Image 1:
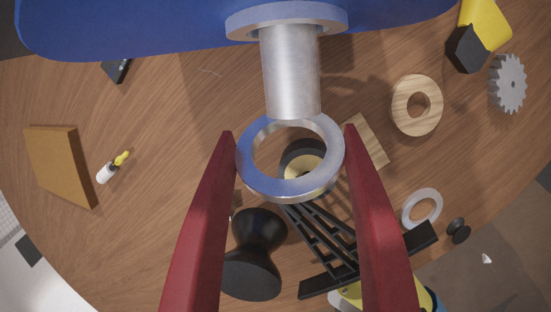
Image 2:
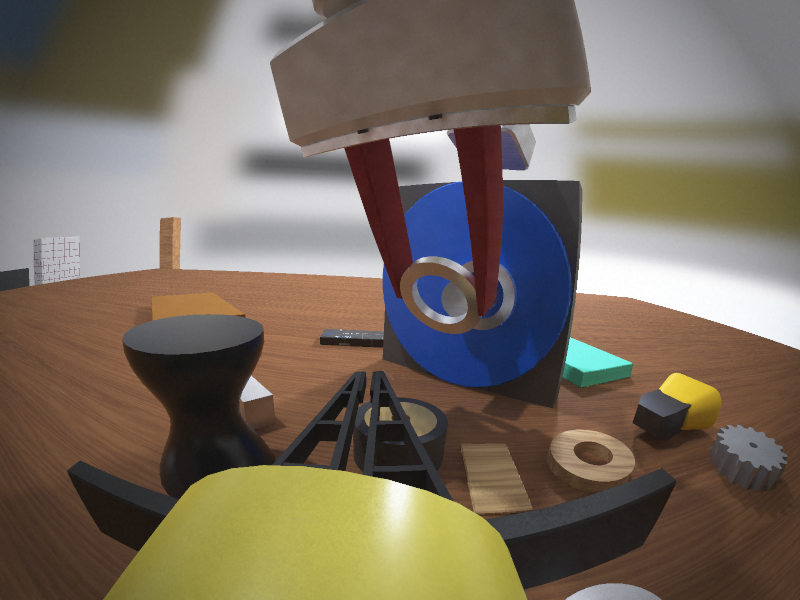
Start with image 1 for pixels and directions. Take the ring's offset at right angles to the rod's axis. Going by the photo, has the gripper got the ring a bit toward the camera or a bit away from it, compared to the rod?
A bit toward the camera, 3 mm.
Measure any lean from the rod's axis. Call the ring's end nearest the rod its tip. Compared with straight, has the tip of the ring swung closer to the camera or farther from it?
closer
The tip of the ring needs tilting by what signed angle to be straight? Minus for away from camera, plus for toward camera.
-32°
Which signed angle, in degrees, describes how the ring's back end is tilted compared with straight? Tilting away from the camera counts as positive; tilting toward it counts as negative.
+32°
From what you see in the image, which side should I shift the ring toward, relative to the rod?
The right
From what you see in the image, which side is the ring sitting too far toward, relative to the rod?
The left
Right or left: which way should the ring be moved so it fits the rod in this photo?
right
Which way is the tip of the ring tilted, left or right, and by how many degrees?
Left, 6 degrees
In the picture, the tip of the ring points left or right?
left
